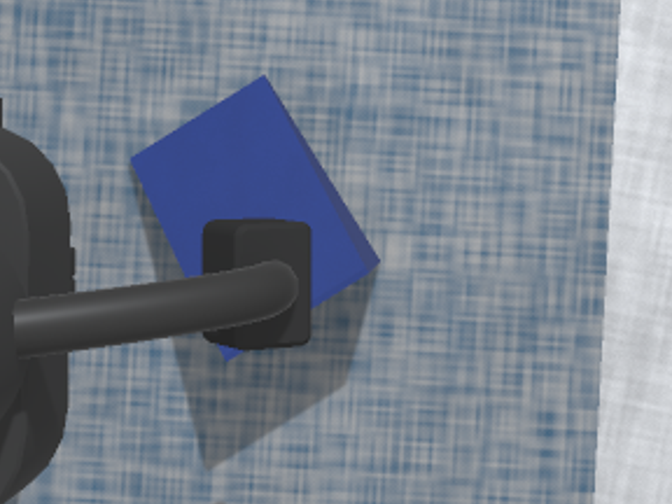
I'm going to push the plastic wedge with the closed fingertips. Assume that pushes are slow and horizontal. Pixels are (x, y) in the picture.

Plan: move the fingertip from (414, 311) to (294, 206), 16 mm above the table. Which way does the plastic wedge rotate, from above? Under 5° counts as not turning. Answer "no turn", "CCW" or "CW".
CCW
